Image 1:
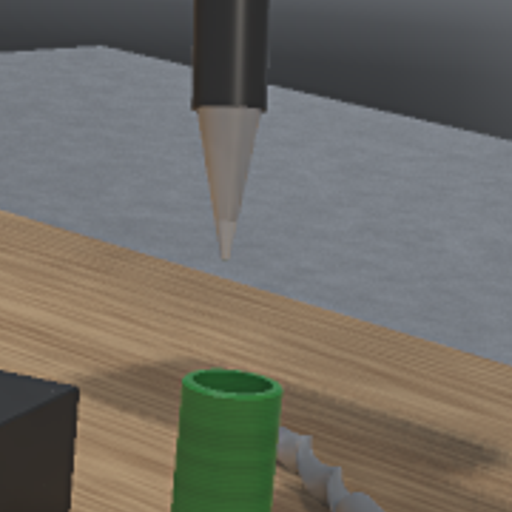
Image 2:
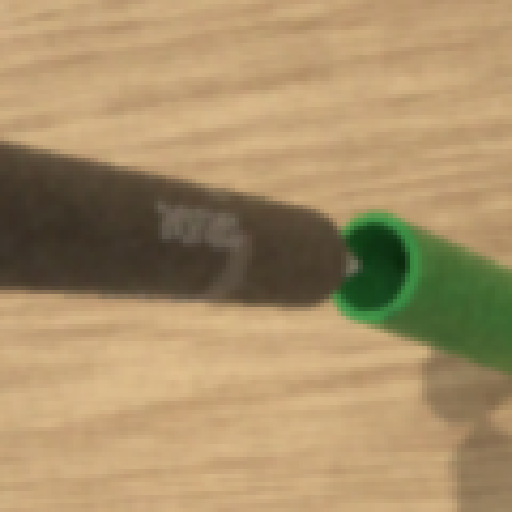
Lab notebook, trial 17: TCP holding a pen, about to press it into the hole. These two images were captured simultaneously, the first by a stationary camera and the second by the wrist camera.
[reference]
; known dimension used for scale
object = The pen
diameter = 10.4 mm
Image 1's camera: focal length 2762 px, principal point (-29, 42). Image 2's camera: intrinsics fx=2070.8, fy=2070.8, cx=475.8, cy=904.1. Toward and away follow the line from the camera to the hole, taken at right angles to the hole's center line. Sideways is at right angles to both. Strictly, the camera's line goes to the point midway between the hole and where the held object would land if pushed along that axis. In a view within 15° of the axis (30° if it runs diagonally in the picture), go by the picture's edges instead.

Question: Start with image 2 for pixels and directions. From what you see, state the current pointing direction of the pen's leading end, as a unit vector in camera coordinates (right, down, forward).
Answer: [0.22, -0.25, 0.94]
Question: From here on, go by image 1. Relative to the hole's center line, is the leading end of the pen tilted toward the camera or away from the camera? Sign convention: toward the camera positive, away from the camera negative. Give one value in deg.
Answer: 17
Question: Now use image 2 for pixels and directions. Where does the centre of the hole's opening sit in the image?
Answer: (370, 267)
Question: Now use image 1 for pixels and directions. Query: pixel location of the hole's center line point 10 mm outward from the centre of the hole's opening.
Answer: (239, 309)
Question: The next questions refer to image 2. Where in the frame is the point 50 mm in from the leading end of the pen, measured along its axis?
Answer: (204, 244)
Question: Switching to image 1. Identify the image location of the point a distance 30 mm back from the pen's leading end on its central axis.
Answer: (230, 41)
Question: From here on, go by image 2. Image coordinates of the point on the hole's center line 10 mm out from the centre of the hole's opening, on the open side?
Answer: (328, 250)
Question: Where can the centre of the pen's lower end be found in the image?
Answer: (353, 265)
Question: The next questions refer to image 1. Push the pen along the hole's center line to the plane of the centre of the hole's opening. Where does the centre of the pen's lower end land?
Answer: (215, 367)
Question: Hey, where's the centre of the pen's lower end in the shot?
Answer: (225, 259)
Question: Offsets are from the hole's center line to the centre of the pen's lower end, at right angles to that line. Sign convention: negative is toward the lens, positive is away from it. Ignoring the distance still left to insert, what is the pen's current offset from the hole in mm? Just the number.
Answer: 6.7
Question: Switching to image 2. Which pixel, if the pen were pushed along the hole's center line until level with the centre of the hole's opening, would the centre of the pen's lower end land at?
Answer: (416, 290)
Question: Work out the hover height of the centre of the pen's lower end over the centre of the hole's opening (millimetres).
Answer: 15.1 mm
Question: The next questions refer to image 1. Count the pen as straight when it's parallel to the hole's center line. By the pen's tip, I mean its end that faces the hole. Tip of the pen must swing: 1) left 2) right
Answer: 1
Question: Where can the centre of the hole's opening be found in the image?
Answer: (232, 382)
